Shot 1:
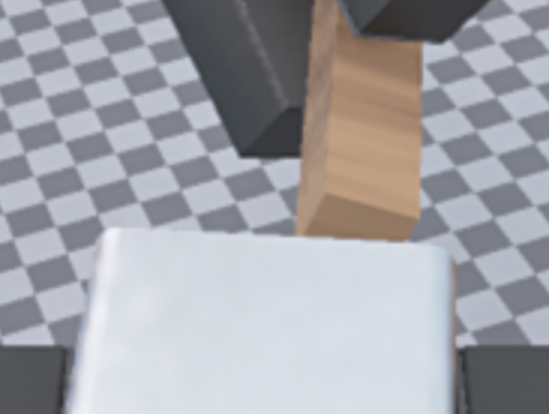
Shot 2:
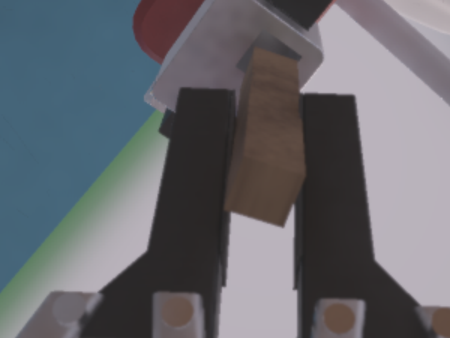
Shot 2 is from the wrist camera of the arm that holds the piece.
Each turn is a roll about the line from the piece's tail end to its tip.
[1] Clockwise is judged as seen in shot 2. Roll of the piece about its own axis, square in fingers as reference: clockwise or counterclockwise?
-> Clockwise
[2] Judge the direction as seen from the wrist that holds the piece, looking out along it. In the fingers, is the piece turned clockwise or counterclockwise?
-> Clockwise
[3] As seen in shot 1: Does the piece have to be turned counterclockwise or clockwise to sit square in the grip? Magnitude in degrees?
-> Clockwise, 17 degrees
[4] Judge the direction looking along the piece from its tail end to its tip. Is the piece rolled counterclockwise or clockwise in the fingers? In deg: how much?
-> Clockwise, 17 degrees
